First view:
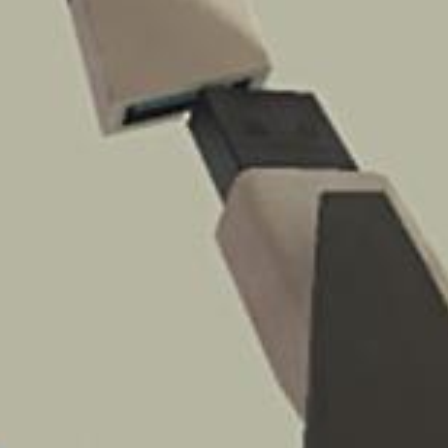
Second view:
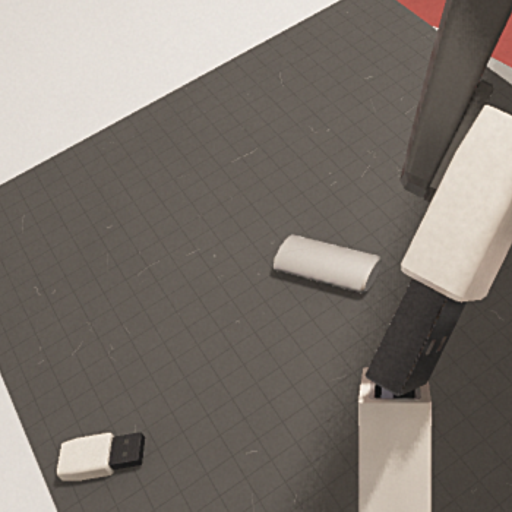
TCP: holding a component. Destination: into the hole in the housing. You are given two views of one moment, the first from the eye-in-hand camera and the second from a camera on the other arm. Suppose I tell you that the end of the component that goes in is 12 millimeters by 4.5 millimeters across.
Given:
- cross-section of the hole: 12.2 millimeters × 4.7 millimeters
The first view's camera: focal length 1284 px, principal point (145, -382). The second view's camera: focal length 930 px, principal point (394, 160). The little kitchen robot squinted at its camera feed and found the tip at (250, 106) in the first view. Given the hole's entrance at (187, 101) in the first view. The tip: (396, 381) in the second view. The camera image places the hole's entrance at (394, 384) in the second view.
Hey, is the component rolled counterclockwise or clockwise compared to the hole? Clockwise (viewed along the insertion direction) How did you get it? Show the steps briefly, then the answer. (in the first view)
Across its tip, its midline runs from (191, 103) to (306, 109)
Matched to the hole, that would run from (188, 120) to (310, 93)
So it's rolled about 18° clockwise
Answer: clockwise
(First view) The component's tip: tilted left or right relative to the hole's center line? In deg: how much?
6° left
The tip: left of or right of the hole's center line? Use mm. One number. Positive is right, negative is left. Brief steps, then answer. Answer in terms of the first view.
Tip at (250, 106), hole at (187, 101)
Gap along the axis ≈ 1.8 mm
Pushed straight in, it lands at (243, 88)
Its miss has a component of 58.3 px right
Scale that way ≈ 10.8 px/mm
Offset = 58.3 / 10.8 = 5.4 mm
Answer: 5.4
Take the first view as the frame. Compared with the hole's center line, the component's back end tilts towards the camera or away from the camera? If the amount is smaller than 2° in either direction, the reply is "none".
towards
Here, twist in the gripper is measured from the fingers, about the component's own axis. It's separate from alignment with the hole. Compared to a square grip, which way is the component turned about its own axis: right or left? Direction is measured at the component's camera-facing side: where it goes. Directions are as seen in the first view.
right
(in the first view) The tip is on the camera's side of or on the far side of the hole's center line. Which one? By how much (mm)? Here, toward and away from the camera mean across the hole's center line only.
1.5 mm to the far side
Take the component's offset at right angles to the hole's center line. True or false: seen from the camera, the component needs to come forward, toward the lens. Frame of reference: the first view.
True
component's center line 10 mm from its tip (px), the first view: (292, 187)
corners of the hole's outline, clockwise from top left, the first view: (126, 105), (253, 76), (244, 98), (120, 127)
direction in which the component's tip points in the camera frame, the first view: [-0.29, -0.35, 0.89]
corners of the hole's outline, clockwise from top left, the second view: (376, 370), (413, 370), (416, 398), (373, 398)
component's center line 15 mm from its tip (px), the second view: (455, 261)
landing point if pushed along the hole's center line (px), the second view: (396, 397)
